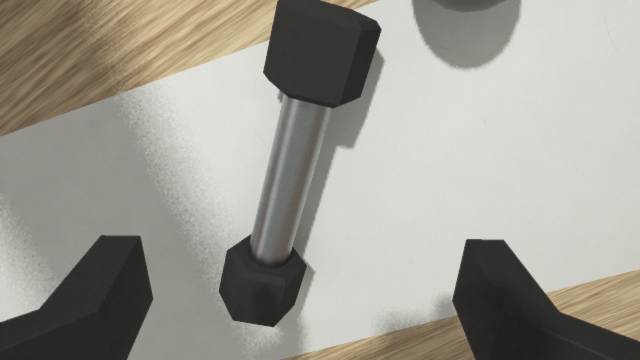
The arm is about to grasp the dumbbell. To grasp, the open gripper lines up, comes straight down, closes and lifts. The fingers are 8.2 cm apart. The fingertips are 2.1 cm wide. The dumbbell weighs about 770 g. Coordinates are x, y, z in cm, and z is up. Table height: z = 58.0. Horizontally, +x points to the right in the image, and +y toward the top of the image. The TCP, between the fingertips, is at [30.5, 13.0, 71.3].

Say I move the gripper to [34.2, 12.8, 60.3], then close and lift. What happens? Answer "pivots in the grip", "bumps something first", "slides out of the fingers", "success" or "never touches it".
bumps something first

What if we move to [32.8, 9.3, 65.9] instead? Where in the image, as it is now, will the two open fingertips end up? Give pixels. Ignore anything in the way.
[263, 251] and [461, 253]

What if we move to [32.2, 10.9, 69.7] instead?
[229, 286] and [485, 288]

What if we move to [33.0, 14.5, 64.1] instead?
[264, 116] and [473, 120]
